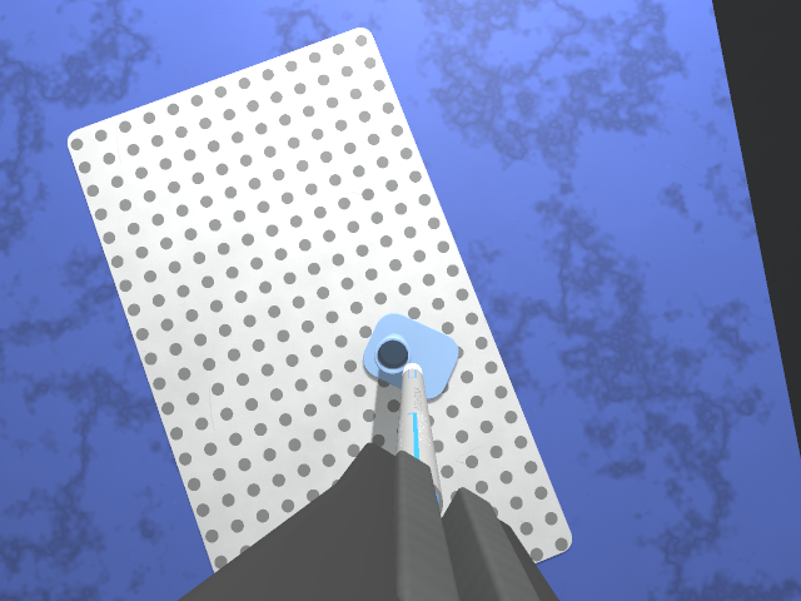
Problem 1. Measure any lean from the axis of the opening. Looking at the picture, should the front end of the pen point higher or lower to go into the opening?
lower
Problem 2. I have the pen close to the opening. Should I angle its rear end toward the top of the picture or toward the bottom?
Top
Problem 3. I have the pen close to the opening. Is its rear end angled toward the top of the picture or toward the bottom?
Bottom
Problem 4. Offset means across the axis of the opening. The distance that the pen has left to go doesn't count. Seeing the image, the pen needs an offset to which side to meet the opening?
The left
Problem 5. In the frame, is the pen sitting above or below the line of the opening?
Below
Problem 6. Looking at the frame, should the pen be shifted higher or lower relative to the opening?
Higher
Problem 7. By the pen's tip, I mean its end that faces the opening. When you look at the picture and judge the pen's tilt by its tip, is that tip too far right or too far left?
The tip is too far right.
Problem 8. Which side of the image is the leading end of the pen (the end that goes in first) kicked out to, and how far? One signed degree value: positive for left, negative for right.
-1.6°
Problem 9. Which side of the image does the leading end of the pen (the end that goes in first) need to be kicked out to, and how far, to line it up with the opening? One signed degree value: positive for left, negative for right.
1.6°
